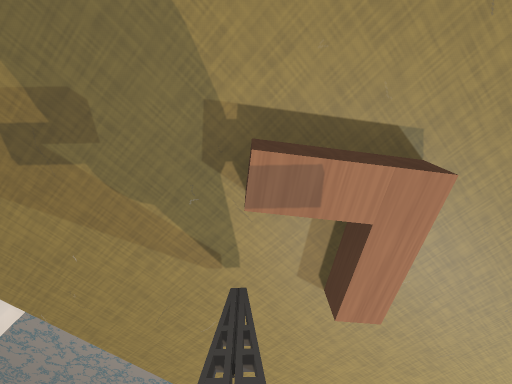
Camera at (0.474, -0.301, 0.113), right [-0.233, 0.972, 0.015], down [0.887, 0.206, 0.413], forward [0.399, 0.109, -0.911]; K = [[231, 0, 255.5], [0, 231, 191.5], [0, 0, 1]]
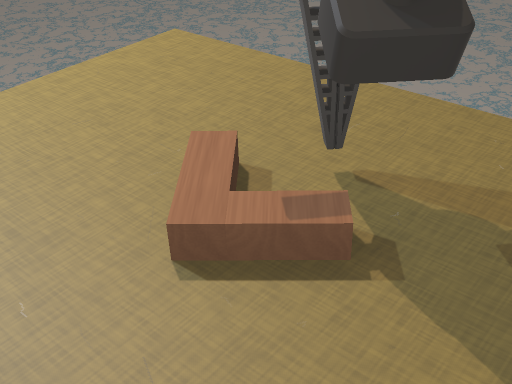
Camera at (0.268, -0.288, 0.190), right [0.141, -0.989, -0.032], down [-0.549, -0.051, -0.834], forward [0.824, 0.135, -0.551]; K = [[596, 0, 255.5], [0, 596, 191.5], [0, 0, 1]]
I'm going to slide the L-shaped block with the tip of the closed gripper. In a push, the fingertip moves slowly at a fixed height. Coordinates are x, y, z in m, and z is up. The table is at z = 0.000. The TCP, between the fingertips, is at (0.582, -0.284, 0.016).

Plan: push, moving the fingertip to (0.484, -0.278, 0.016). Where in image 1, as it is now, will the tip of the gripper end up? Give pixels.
(300, 127)

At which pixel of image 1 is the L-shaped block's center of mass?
(352, 222)

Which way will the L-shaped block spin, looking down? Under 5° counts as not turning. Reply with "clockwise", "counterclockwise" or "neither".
clockwise

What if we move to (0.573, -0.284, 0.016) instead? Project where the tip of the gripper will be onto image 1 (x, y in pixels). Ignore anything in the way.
(242, 282)
